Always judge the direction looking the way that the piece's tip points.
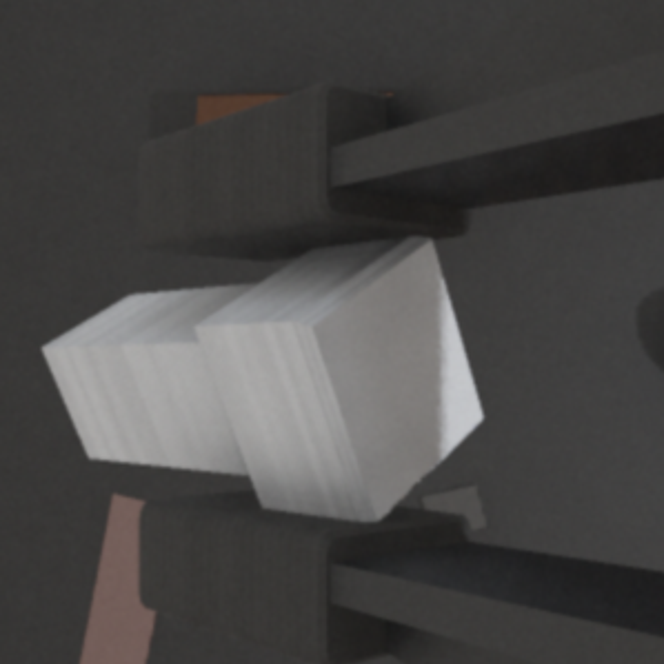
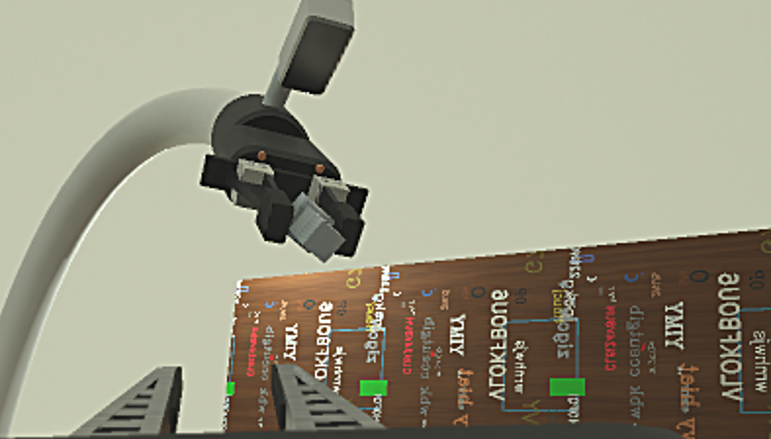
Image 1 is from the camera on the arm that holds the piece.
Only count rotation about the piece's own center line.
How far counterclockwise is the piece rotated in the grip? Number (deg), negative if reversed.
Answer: +27
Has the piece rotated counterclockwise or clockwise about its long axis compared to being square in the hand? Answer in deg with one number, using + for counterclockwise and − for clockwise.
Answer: +27
